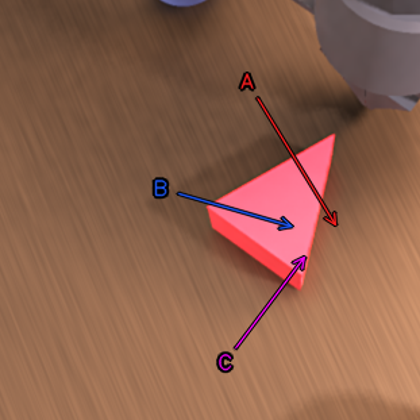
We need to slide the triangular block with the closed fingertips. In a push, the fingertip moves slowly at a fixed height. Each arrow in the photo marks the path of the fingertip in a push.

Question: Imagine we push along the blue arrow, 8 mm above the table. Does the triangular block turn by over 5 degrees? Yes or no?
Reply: Yes
